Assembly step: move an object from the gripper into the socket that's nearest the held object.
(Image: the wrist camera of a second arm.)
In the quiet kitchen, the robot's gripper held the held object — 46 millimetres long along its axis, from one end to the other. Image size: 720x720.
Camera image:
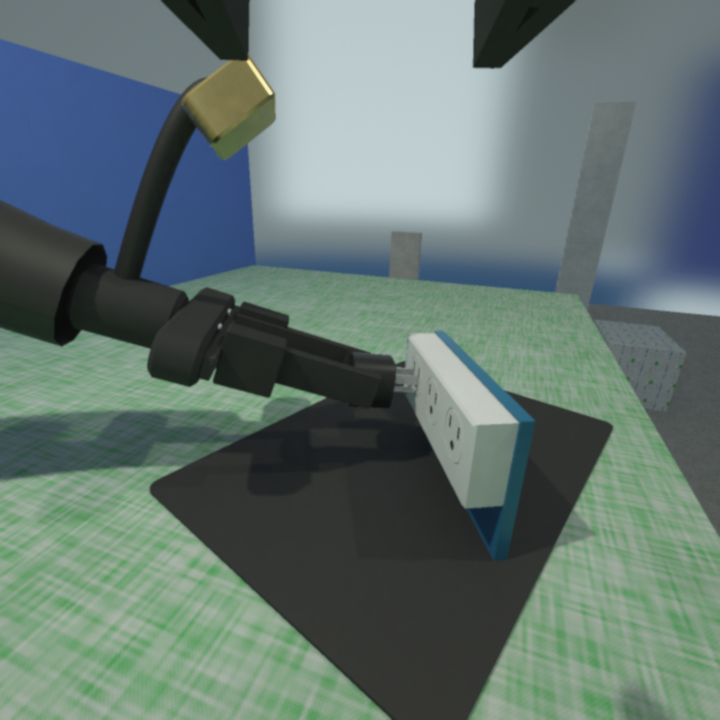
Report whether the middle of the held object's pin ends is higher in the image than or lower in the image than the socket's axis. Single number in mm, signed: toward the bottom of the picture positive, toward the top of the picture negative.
5.4

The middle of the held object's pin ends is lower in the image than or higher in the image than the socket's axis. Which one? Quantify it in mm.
5.4 mm lower

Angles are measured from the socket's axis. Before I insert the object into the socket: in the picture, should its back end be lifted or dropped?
Dropped

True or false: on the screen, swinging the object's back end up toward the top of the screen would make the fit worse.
True

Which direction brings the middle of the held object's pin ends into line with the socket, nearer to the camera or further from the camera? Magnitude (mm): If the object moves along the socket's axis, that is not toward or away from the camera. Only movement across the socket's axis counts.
Unclear from this view: somewhere between 8.0 mm nearer and 4.0 mm further. A closer look or another angle would help.
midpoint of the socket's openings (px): (416, 375)
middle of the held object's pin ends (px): (414, 383)
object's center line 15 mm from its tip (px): (393, 381)
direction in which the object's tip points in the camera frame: [0.98, 0.07, 0.17]
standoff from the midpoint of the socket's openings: 1.0 mm
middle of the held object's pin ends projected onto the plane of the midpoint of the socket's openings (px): (415, 383)
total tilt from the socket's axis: 6 degrees
